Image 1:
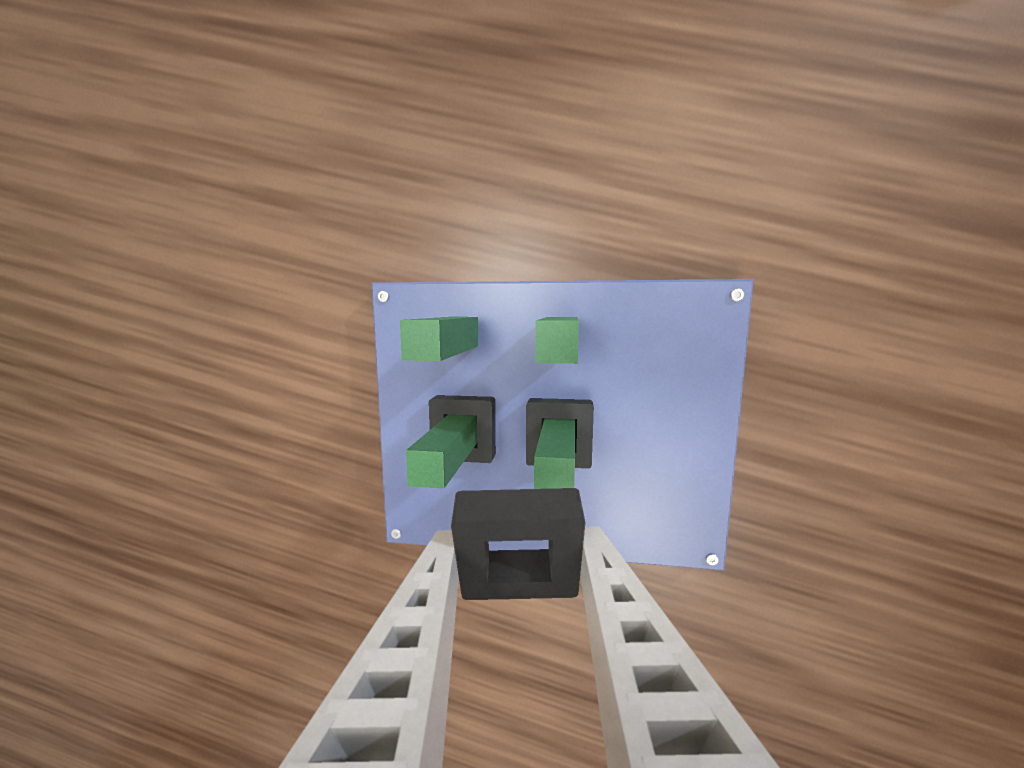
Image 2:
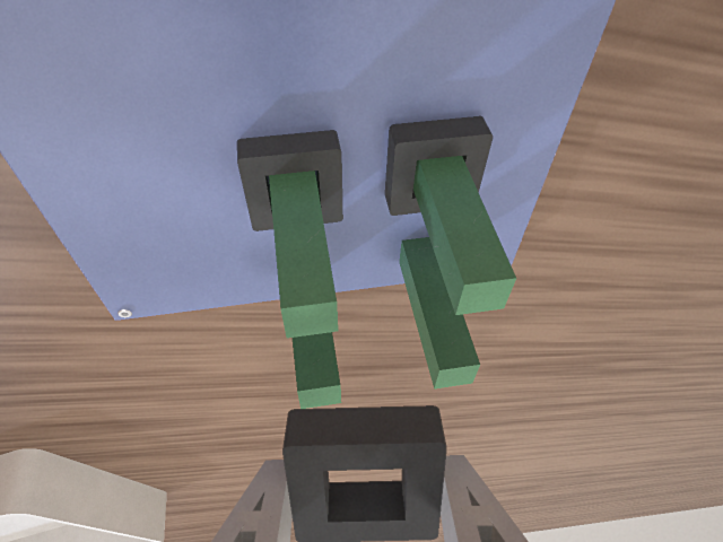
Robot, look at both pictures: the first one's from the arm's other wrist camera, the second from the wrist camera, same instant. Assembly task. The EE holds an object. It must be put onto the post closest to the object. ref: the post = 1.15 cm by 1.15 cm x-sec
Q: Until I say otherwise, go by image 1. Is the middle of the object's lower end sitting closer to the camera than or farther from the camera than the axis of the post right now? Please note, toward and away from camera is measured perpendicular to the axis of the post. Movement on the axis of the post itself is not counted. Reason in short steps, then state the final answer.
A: Image 1: leading end at [518, 529], post at [554, 476]
Image 2: leading end at [364, 457], post at [310, 320]
Let g be the gap along the axis, d the offset away from image 1's camera, and s the offset to the right in image 1
s ≈ -6.3 mm
In image 1 it looks 12.3 mm out along the axis: 0.39 g + 0.92 d + 0.06 s = 12.3
In image 2 it looks 25.3 mm out along the axis: 0.84 g - 0.54 d - 0.09 s = 25.3
Solving: g = 30.1 mm, d = 1.0 mm
Answer: farther

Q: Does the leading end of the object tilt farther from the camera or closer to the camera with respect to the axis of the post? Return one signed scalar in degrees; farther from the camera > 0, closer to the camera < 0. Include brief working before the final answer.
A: Leading end at [518, 529]
10 mm back along its center line: [519, 571]
If it were straight, that would be at [511, 556]
The difference has a component of 15.3 px farther from the camera
At about 4.57 px/mm, that's 15.3 / 4.57 = 3.3 mm
Its rear end leans asin(3.3 / 10) = 19° that way, so its leading end points closer to the camera
Answer: -19

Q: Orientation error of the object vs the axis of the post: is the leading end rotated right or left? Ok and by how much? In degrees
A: left, 11°

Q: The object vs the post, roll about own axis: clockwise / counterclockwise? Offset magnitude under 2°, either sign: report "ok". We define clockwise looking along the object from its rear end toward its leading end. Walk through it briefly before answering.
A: Across its leading end, its midline runs from [460, 531] to [576, 528]
Matched to the post, that would run from [460, 531] to [576, 528]
So it's rolled about 0°
Answer: ok
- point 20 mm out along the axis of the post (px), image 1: [550, 509]
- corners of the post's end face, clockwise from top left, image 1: [534, 456], [575, 458], [573, 496], [533, 494]
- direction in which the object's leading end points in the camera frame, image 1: [-0.01, -0.52, 0.85]
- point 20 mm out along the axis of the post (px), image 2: [322, 408]
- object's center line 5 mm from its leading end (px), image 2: [365, 481]
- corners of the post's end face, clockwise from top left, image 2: [280, 308], [337, 301], [338, 331], [286, 338]
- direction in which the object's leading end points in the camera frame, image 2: [-0.01, -0.52, 0.85]
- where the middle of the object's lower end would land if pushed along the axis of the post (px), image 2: [340, 316]
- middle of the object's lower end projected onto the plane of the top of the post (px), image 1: [531, 475]
